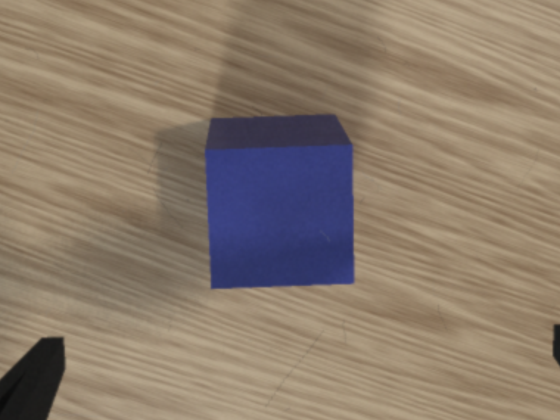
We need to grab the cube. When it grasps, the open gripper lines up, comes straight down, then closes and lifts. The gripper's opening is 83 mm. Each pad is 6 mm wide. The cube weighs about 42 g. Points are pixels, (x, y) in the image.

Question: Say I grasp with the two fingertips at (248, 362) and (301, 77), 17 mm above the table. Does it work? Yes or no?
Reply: Yes
